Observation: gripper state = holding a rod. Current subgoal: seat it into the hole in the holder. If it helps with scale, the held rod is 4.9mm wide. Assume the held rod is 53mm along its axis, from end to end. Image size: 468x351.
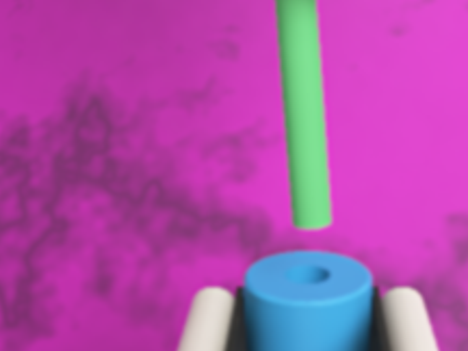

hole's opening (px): (307, 274)
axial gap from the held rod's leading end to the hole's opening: 9.7 mm
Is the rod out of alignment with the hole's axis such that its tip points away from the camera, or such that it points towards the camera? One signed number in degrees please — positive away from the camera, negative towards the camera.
-1
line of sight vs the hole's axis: 65°
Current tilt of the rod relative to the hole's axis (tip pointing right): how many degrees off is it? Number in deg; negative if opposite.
4
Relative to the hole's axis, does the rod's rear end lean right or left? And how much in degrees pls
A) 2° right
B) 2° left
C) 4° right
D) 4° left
D
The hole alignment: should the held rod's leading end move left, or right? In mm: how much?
0.5 mm left
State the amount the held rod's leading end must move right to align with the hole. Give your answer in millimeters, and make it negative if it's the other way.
-0.5
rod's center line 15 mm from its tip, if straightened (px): (311, 104)
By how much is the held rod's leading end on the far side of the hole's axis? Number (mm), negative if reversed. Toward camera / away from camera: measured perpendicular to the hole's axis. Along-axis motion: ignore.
-5.4
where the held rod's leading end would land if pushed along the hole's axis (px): (311, 291)
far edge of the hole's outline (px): (307, 265)
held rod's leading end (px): (311, 222)
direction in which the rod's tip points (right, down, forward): [0.07, 0.99, 0.13]
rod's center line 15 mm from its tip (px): (302, 104)
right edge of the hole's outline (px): (330, 274)
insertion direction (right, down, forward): [0.00, 0.99, 0.15]
